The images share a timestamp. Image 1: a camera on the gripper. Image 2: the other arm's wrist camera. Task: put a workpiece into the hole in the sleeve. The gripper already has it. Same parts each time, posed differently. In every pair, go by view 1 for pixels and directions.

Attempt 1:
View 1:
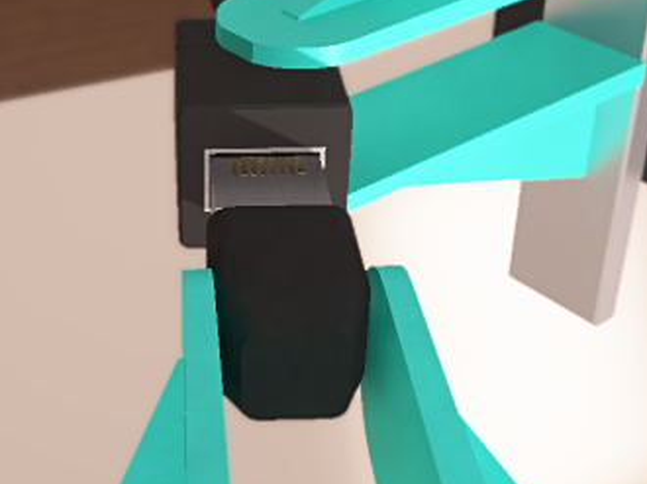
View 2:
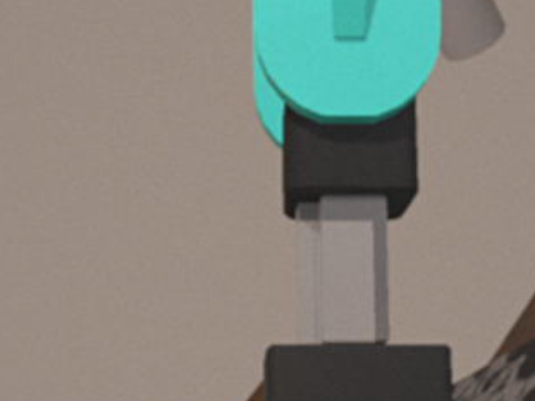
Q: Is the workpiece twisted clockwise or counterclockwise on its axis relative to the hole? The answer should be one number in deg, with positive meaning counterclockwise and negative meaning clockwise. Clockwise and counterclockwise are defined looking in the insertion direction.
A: 0
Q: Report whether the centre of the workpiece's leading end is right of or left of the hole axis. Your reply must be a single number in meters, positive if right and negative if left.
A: 0.0000
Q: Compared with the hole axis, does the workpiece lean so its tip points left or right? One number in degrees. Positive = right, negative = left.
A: 0
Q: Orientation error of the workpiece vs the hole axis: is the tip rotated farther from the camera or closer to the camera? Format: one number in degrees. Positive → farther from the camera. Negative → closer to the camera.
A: 0
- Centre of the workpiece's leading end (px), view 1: (264, 182)
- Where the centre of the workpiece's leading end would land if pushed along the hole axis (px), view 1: (264, 179)
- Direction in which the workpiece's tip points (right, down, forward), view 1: [-0.04, -0.46, 0.89]

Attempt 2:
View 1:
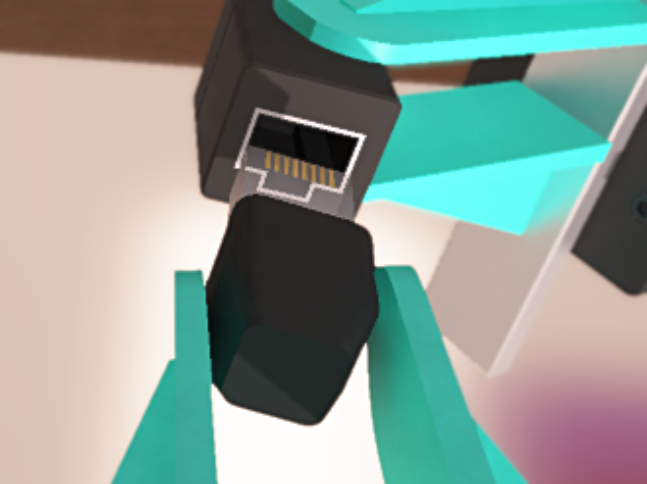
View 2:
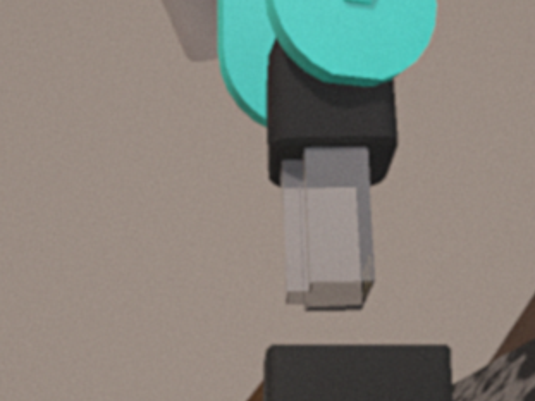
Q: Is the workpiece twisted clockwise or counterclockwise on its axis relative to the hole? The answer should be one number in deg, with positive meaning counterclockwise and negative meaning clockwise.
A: 0
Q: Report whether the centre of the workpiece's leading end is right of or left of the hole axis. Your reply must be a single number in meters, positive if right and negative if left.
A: -0.0018
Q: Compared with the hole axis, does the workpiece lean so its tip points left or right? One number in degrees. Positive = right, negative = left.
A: 6
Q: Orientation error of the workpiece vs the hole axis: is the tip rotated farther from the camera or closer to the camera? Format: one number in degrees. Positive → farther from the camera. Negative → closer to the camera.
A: 2
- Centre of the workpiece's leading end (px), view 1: (290, 184)
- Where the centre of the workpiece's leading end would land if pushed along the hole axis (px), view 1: (284, 156)
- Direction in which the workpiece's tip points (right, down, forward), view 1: [0.08, -0.45, 0.89]

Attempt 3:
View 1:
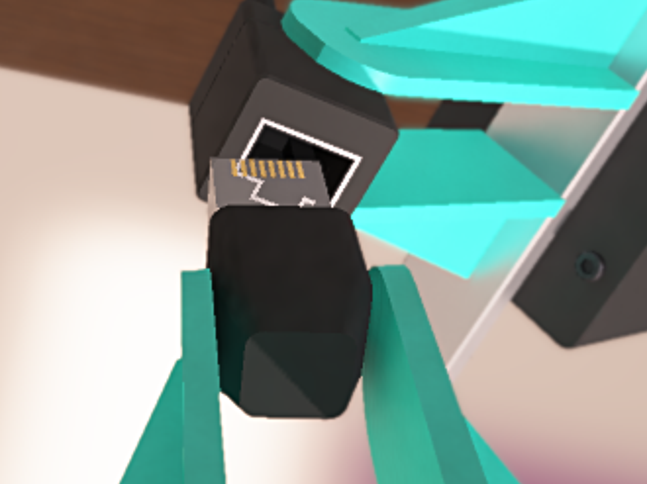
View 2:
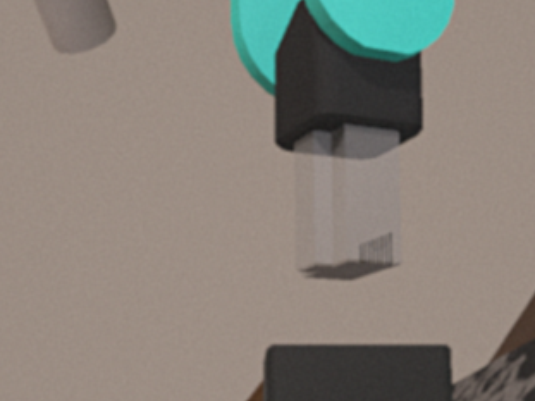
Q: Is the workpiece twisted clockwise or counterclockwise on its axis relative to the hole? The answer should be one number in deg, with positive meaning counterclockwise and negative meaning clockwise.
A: 22
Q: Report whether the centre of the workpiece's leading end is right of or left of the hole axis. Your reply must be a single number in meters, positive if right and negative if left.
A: -0.0042
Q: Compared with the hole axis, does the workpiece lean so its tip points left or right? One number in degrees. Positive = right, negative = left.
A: 0
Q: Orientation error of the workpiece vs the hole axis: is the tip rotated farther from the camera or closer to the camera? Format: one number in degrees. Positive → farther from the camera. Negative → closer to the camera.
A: 0
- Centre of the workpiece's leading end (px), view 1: (262, 185)
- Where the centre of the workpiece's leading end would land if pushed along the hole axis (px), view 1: (254, 143)
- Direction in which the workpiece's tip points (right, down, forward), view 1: [-0.04, -0.45, 0.89]

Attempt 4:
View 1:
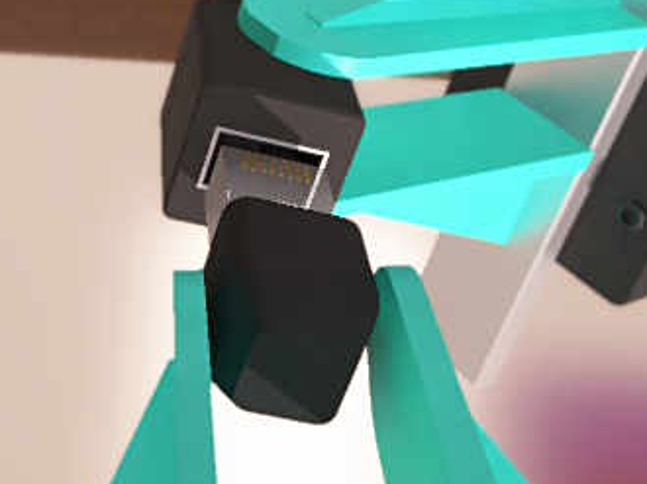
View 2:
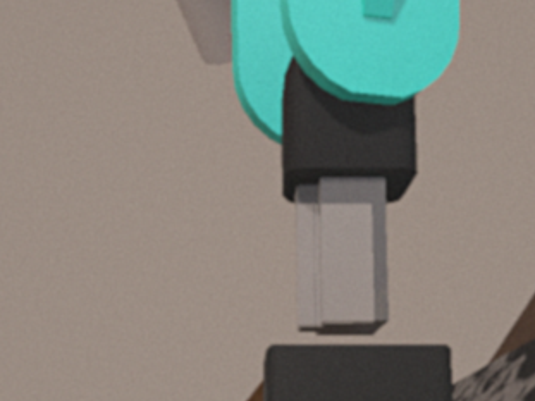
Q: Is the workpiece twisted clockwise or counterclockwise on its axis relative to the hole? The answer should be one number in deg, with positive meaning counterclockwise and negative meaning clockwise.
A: 0
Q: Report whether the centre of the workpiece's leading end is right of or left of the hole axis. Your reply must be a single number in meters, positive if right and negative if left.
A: 0.0000
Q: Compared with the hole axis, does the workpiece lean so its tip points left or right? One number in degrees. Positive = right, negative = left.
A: 0
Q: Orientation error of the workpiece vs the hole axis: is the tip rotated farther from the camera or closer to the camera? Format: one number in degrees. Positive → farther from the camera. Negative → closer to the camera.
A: 0
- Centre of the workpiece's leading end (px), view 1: (264, 181)
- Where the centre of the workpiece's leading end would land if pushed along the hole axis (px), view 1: (262, 169)
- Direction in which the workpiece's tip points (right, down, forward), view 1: [-0.04, -0.47, 0.88]

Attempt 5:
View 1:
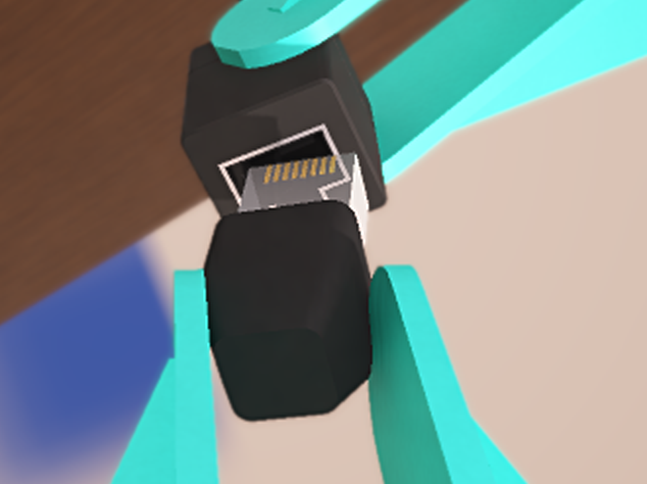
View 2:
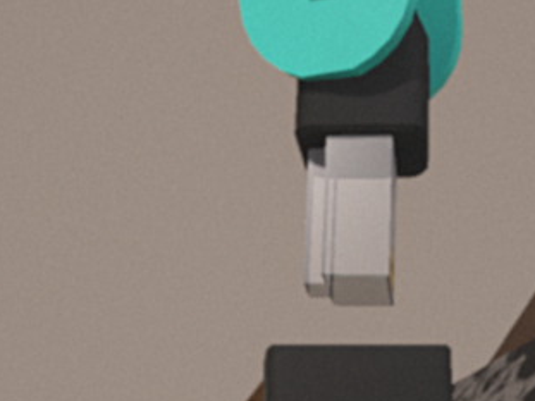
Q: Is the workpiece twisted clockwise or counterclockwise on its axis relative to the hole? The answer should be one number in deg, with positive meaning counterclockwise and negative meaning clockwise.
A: -10
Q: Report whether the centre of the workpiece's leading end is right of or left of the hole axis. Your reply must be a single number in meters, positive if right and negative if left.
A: 0.0026
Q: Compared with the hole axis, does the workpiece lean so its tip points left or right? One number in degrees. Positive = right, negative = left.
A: 7
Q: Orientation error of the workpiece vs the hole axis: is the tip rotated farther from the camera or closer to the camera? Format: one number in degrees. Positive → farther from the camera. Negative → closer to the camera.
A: 1
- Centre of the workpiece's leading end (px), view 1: (309, 185)
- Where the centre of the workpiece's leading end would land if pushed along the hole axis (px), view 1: (307, 158)
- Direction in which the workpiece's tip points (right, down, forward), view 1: [0.17, -0.45, 0.88]
